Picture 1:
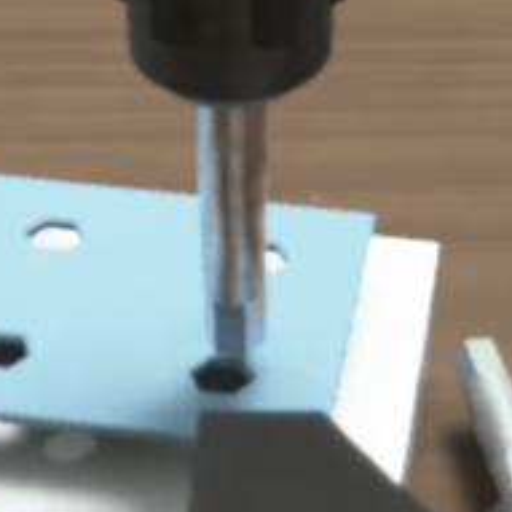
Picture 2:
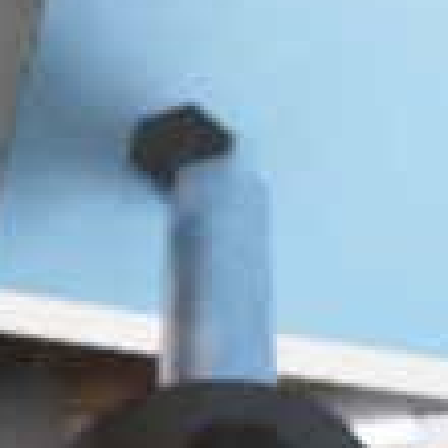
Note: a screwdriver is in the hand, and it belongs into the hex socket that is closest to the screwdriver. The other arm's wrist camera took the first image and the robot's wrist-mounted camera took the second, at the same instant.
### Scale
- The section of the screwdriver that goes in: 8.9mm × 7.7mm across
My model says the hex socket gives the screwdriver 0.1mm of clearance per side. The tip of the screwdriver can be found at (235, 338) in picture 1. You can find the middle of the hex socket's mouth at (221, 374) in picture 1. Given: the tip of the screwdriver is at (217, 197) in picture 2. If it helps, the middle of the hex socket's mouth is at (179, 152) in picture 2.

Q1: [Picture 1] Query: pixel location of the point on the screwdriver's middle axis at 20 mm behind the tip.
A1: (233, 224)
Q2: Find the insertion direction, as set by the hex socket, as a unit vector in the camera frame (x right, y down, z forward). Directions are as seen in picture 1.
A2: [-0.02, 0.73, 0.68]
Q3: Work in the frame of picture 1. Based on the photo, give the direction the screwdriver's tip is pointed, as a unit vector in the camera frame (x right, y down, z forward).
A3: [0.00, 0.65, 0.76]
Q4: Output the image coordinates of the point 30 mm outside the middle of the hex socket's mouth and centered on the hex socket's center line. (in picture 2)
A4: (221, 350)
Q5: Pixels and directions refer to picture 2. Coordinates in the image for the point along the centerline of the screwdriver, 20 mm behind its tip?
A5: (217, 322)
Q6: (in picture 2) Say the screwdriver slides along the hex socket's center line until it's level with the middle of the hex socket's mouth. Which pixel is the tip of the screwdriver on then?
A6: (211, 173)
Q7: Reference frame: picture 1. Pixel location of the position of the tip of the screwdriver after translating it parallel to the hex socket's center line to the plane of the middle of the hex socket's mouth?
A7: (235, 362)
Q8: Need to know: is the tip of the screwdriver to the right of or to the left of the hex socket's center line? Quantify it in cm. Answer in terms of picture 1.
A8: 0.2 cm right
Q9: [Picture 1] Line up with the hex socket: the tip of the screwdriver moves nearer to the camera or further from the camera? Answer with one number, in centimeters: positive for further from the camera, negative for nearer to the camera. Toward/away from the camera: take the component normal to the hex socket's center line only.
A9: -0.3
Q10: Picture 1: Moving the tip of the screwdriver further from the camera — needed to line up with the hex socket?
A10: No
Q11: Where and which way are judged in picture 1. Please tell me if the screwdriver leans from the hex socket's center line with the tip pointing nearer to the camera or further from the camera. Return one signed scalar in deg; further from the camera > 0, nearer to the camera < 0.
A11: 7
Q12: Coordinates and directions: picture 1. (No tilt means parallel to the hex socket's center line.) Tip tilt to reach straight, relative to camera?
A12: 7° toward the camera.
